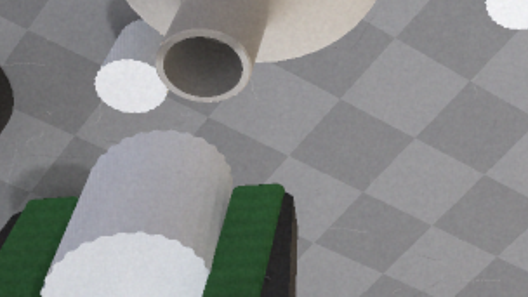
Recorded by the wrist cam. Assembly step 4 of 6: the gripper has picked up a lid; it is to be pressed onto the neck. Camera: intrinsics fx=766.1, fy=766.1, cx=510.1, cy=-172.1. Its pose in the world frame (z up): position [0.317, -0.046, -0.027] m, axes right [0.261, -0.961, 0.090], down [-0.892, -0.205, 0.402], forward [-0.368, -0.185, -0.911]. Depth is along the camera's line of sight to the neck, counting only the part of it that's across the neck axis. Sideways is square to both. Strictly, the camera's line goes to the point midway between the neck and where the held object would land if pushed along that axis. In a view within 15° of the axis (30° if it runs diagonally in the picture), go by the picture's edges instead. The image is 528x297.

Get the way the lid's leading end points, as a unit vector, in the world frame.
[-0.12, 0.08, -0.99]
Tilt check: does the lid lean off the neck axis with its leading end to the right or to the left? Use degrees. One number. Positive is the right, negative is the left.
-4
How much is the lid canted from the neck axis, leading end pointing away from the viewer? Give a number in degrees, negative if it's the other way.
8
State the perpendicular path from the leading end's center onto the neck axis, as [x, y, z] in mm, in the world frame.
[6.5, -0.2, 0.0]
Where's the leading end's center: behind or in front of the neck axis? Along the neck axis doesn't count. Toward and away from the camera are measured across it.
Behind
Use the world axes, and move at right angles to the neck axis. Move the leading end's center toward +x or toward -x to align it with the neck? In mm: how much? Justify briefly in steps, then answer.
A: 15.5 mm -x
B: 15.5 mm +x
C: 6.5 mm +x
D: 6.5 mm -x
Move to the right ≈ -0.9 mm, along [-0.17, -0.98, 0.00]
Move away from the viewer ≈ -6.5 mm, along [-0.98, 0.17, 0.00]
x: -0.9 × -0.17 + -6.5 × -0.98 = 6.5 mm
Answer: C
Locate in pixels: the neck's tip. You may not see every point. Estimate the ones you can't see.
(203, 67)
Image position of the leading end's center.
(161, 186)
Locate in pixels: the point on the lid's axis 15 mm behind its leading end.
(138, 262)
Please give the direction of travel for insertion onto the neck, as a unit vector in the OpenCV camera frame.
[-0.09, -0.40, 0.91]
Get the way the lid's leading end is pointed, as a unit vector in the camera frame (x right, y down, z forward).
[-0.20, -0.31, 0.93]
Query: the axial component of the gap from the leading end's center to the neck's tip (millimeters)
20.9
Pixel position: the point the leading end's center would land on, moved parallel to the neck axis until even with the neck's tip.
(197, 94)
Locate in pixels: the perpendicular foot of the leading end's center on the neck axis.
(167, 156)
